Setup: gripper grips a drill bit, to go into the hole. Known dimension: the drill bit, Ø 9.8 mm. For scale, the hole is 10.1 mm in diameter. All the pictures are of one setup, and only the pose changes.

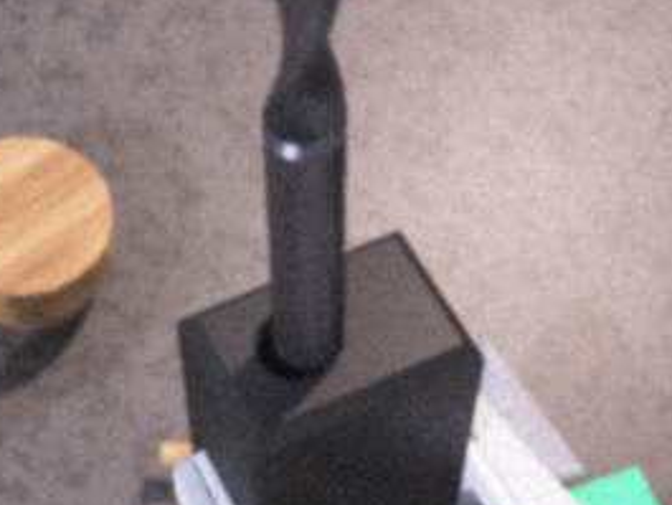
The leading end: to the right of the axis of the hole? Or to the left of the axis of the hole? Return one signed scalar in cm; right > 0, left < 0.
0.20
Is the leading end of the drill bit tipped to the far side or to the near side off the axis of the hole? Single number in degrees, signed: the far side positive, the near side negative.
-2
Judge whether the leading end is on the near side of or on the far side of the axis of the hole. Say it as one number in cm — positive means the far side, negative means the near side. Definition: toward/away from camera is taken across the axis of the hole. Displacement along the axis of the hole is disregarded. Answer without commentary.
-0.01
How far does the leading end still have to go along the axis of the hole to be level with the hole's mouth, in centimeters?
0.03 cm

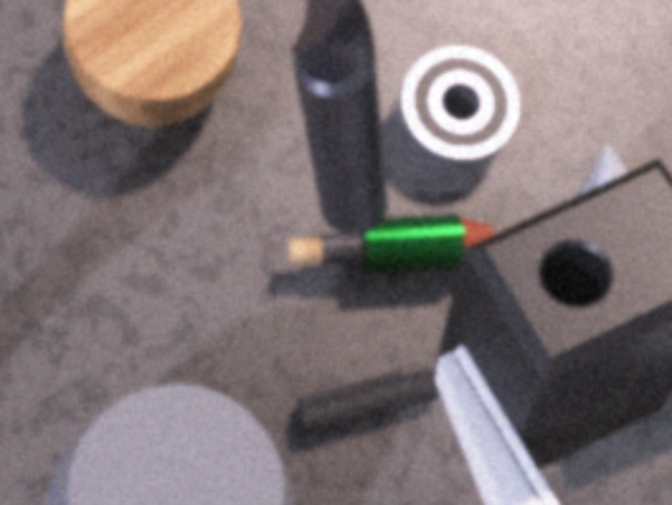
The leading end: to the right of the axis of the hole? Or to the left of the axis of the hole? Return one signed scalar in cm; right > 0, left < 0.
-3.40
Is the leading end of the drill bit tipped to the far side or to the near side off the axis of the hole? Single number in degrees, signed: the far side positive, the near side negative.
4
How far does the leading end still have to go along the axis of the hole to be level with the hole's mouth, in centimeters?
1.66 cm

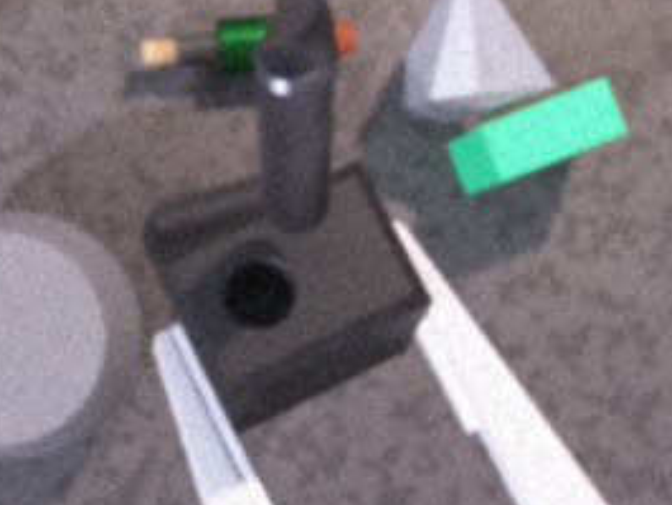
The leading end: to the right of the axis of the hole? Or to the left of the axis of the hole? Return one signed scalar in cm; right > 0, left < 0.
0.54
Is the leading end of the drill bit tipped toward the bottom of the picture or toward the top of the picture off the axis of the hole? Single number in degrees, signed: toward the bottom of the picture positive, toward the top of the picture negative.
10
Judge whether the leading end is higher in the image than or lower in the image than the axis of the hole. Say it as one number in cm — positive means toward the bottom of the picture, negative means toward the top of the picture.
-1.10
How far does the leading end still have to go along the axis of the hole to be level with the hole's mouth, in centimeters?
Can't tell exactly from nearly end-on: roughly 0.00 to 1.50 cm. A look from the side would settle it.

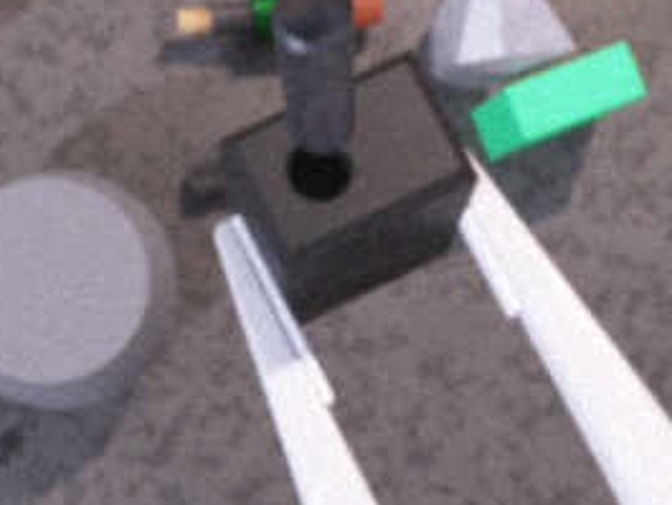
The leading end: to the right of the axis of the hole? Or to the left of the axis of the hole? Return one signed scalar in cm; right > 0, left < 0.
0.00
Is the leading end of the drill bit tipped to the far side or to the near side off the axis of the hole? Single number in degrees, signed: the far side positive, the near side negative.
0
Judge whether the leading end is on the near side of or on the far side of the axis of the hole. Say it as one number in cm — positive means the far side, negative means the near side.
0.00
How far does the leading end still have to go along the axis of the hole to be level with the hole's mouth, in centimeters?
2.46 cm

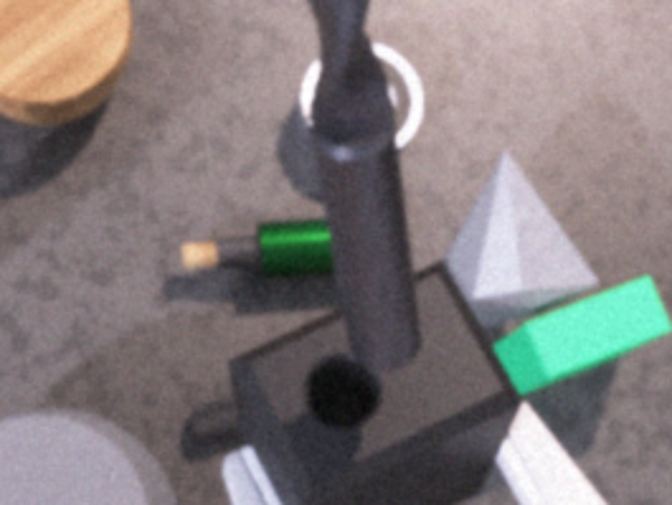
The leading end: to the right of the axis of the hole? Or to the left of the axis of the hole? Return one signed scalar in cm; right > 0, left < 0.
0.52
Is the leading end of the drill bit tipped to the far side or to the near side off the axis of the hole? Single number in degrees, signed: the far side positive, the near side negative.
-16
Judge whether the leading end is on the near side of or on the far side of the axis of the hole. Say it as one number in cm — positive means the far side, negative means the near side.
0.32
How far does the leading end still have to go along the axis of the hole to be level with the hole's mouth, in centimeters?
1.32 cm

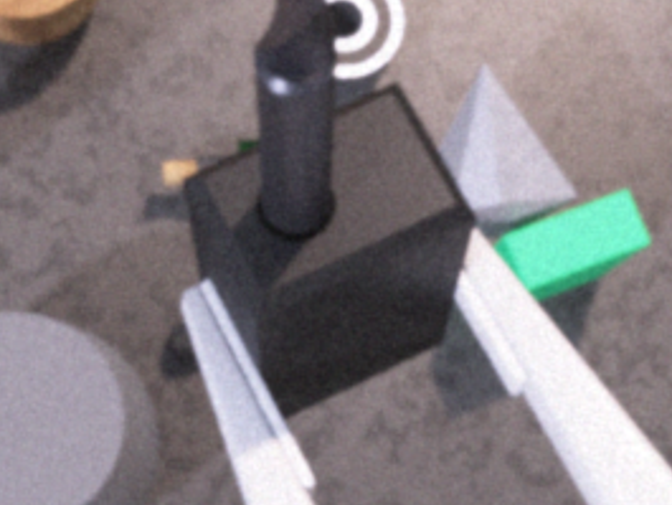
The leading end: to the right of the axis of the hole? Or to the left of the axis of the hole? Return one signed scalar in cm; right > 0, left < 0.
0.00
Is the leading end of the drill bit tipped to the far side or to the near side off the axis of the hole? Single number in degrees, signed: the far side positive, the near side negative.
0
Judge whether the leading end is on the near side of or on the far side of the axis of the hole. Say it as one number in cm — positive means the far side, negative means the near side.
0.00
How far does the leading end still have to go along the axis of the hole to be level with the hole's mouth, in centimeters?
0.02 cm

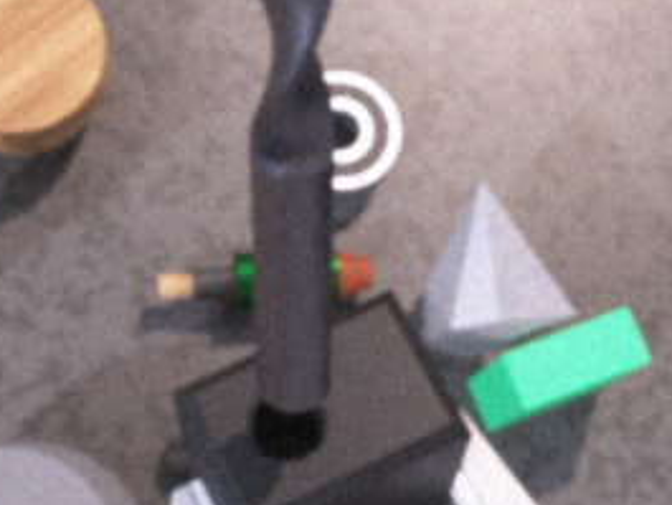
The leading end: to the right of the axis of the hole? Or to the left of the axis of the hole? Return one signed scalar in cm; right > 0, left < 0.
0.09
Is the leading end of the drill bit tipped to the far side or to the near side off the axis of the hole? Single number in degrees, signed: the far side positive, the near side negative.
-20
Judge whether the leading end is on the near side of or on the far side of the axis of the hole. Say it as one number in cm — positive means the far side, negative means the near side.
0.15
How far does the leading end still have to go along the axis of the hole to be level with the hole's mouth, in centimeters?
1.17 cm

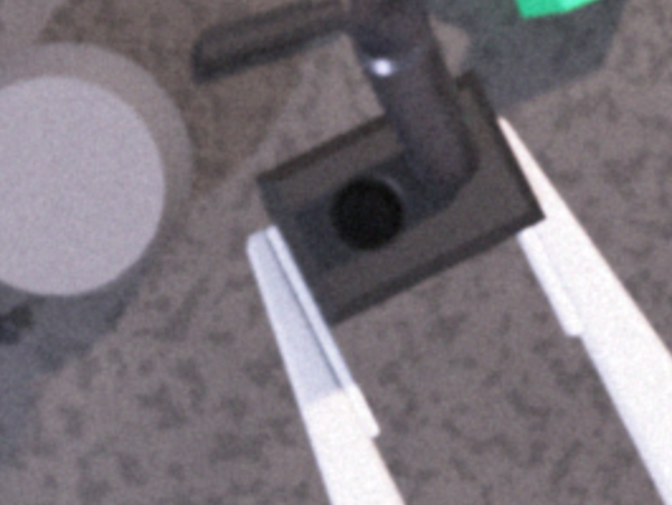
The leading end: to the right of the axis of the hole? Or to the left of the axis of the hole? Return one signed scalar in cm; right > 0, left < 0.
1.11
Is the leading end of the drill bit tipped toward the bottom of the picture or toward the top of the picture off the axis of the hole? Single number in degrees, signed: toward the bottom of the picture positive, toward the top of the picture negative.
14
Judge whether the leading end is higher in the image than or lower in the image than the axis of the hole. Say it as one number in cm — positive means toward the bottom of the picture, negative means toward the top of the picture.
-0.71
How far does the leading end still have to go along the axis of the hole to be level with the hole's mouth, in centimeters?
Can't tell exactly from nearly end-on: roughly 0.00 to 0.50 cm. A look from the side would settle it.
